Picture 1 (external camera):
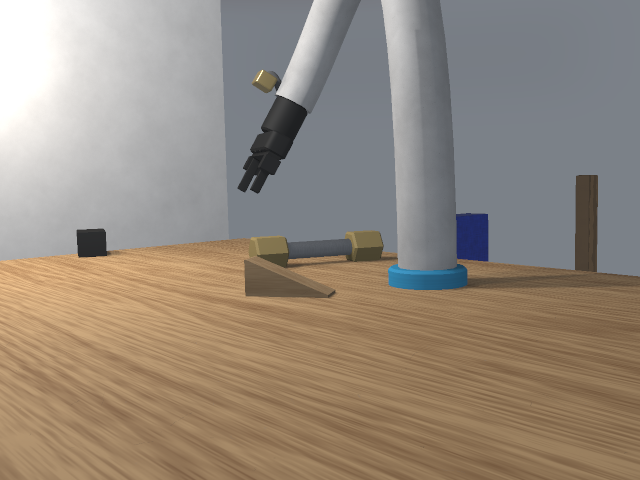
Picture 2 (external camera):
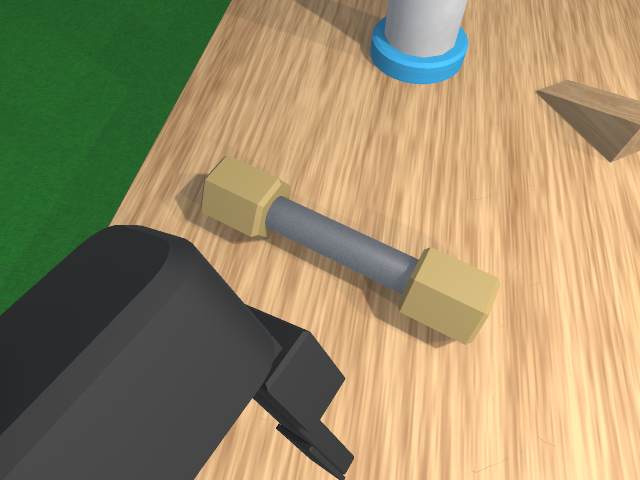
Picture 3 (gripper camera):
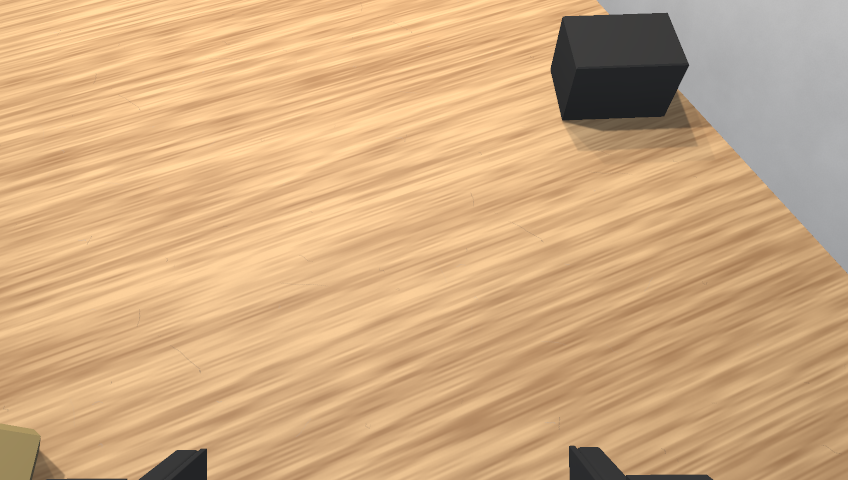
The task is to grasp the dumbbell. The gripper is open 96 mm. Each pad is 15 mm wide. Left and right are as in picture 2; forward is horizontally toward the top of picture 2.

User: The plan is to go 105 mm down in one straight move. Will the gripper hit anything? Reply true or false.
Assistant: true
